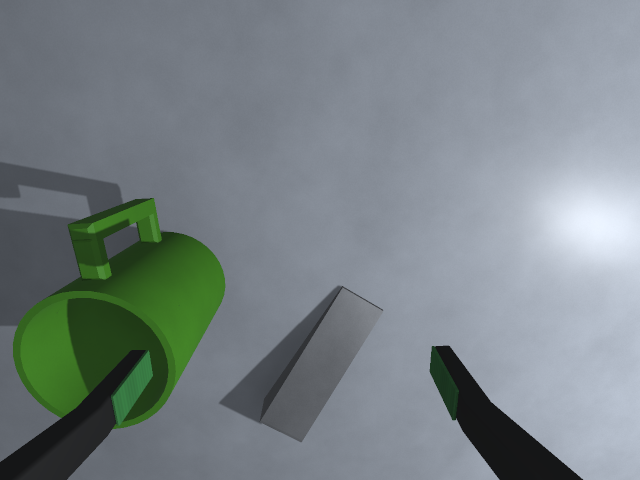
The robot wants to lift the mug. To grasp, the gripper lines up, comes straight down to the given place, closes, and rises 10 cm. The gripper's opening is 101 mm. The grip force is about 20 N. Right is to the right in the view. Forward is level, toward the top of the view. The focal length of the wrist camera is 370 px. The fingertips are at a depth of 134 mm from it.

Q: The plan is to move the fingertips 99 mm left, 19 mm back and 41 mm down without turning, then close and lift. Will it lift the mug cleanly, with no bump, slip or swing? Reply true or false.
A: true
